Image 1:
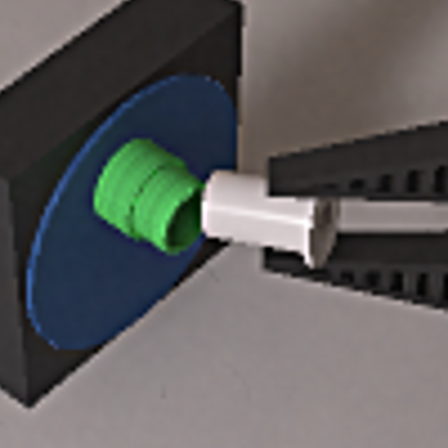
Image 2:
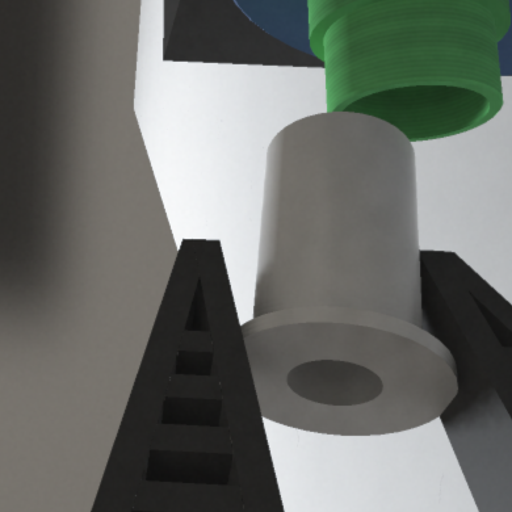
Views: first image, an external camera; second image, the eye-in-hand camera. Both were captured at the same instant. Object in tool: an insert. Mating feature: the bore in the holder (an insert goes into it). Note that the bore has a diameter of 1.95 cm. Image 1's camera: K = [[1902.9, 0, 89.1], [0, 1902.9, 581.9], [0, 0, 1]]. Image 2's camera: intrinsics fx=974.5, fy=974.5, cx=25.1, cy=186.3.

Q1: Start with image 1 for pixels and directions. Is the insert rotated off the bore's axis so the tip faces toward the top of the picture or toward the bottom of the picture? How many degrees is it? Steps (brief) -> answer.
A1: Tip at [214, 203]
30 mm back along its center line: [312, 219]
If it were straight, that would be at [294, 254]
The difference has a component of 39.3 px toward the top of the picture
At about 3.61 px/mm, that's 39.3 / 3.61 = 10.9 mm
Its back end leans asin(10.9 / 30) = 21° that way, so its tip points toward the bottom of the picture
Final answer: down, 21 degrees

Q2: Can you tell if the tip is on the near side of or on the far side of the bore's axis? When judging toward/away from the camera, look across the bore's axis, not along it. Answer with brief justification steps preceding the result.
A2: Image 1: tip at [214, 203], bore at [189, 220]
Image 2: tip at [338, 161], bore at [412, 113]
Let g be the gap along the axis, d the offset away from image 1's camera, and s the offset downward in image 1
s ≈ -8.0 mm
In image 1 it looks 3.6 mm out along the axis: 0.89 g + 0.46 d = 3.6
In image 2 it looks -9.7 mm across the axis (right is positive): 0.96 d + 0.27 s = -9.7
Solving: g = 8.1 mm, d = -7.9 mm
Final answer: near side

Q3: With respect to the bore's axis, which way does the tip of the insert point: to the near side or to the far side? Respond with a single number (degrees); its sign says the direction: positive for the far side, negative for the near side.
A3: -5
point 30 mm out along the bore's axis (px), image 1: [266, 270]
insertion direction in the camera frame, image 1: [-0.73, -0.56, 0.40]
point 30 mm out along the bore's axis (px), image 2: [428, 327]
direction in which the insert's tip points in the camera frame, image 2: [0.21, -0.77, 0.60]
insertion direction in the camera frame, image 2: [0.05, -0.95, 0.31]
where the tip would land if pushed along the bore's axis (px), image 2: [336, 105]
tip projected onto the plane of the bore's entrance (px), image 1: [193, 189]
